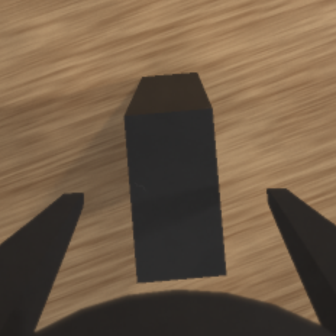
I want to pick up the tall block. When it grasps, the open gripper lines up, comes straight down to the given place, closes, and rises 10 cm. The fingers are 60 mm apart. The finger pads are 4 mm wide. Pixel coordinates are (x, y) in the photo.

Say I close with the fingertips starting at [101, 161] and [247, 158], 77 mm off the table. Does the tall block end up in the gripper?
Yes
